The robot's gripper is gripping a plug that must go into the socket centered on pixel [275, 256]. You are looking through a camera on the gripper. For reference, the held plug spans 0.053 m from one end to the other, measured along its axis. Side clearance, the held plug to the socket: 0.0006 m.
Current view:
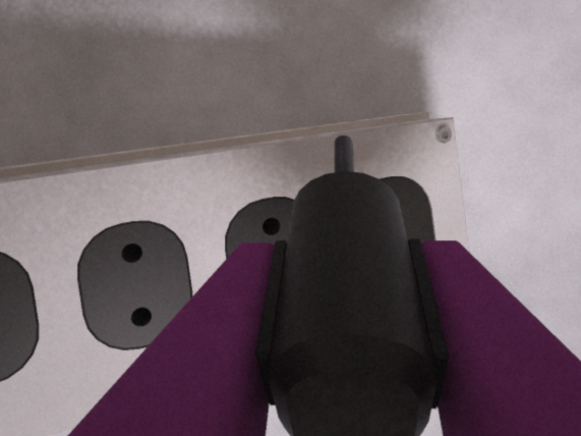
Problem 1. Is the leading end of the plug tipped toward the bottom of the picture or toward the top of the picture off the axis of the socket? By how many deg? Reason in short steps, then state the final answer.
Leading end at [344, 173]
50 mm back along its center line: [351, 396]
If it were straight, that would be at [467, 217]
The difference has a component of 200.9 px toward the bottom of the picture
At about 7.74 px/mm, that's 200.9 / 7.74 = 26.0 mm
Its tail end leans asin(26.0 / 50) = 31° that way, so its leading end points toward the top of the picture
=> 31 degrees up
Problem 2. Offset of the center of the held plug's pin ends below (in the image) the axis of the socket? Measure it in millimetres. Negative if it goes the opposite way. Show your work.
Leading end at [344, 173], socket at [275, 256]
Gap along the axis ≈ 28.3 mm
Pushed straight in, it lands at [318, 164]
Its miss has a component of 89.5 px toward the top of the picture
Scale that way ≈ 3.13 px/mm
Offset = 89.5 / 3.13 = 28.6 mm
=> -28.6
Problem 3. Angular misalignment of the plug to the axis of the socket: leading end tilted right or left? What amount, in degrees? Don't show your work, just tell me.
14 degrees right
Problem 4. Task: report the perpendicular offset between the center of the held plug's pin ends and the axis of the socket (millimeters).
31.8
